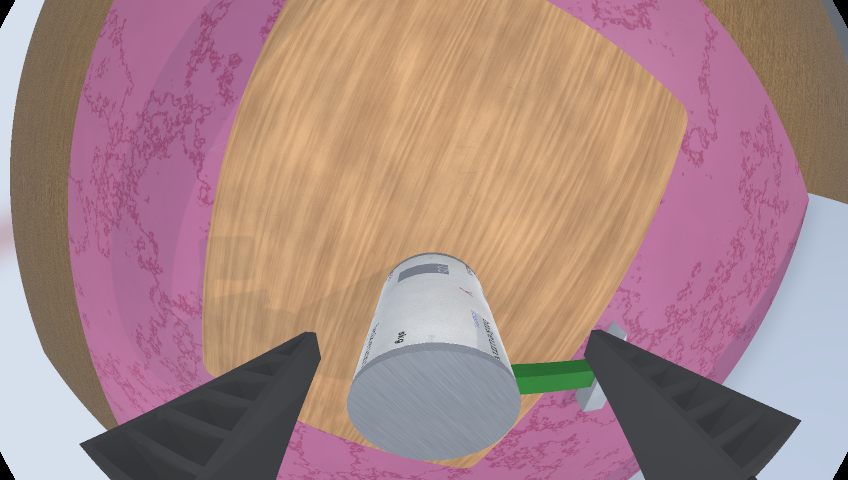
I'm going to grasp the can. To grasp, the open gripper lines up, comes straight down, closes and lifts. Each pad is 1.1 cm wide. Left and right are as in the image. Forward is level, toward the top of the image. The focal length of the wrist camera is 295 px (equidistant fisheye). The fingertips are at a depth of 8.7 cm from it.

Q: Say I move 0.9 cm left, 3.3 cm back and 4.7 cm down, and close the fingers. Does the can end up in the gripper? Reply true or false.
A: true

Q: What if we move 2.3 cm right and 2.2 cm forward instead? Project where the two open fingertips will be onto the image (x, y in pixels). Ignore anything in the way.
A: (384, 286) and (653, 280)

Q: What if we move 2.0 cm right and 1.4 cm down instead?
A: (385, 327) and (614, 318)
